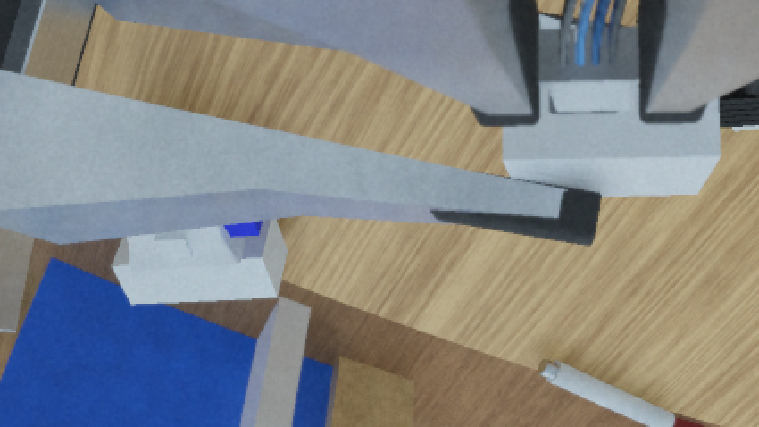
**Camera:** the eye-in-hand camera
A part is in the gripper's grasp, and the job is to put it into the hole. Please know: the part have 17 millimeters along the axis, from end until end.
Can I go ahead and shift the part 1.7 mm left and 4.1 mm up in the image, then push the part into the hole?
No. Tilt the part's tail end 3° right, pivoting on its tip. Then make that move, and push it straight in.

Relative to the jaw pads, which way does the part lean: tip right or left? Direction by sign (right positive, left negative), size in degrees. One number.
3

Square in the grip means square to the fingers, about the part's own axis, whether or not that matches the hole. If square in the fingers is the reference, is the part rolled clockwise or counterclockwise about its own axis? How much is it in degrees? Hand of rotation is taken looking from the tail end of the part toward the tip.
0°

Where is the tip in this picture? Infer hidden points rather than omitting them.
(594, 89)

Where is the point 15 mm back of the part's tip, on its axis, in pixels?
(589, 59)

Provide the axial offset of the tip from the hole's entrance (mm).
17.2 mm

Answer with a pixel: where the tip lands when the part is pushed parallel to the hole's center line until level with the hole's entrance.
(594, 118)
